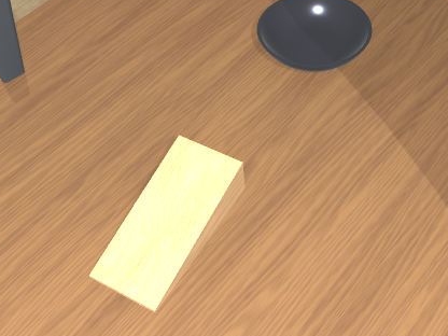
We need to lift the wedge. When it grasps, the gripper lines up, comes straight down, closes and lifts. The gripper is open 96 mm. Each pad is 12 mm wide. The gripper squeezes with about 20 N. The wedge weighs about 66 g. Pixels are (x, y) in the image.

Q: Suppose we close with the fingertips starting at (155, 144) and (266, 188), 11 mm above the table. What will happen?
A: It's held firmly, and lifts cleanly.
